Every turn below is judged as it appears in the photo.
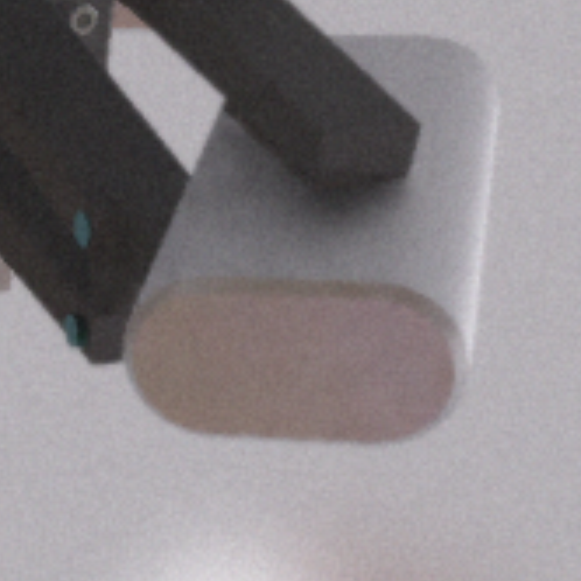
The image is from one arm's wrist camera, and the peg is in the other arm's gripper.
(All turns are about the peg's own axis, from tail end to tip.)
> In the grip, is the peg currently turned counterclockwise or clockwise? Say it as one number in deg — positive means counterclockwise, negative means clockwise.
10

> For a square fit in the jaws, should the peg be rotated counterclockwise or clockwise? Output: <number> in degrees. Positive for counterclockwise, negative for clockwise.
-10
